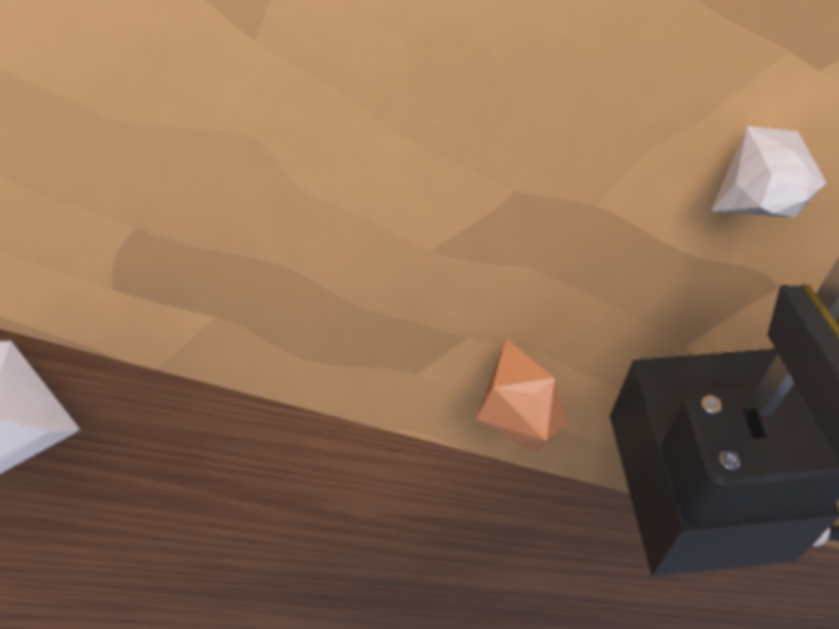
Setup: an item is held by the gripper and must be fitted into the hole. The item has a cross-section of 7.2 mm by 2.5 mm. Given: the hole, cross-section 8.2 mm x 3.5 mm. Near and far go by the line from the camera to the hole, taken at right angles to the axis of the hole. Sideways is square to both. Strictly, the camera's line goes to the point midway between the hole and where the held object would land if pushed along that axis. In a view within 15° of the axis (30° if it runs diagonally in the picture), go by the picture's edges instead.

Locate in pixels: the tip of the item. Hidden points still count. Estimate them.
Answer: [762, 403]
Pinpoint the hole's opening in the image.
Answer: [754, 422]
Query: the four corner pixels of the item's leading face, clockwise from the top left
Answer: [757, 391], [764, 392], [768, 414], [761, 414]
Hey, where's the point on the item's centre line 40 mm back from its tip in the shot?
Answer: [825, 308]
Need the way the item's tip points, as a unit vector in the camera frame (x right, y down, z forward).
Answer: [-0.04, 0.57, 0.82]
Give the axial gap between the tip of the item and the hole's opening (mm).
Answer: 6 mm
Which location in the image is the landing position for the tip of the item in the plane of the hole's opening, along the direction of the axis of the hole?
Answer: [754, 416]
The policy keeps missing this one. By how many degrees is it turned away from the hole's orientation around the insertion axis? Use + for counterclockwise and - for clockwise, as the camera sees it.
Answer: -9°
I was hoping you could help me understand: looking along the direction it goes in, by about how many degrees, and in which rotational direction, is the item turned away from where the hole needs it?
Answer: 9° clockwise
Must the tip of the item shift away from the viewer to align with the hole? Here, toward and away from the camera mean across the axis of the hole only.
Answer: no
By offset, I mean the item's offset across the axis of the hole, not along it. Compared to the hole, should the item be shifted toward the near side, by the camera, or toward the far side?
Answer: Toward the near side, 2 mm.
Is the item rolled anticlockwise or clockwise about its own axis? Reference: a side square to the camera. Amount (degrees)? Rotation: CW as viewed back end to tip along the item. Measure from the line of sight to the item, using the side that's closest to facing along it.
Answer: anticlockwise, 35°
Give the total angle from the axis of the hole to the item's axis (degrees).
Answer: 0°
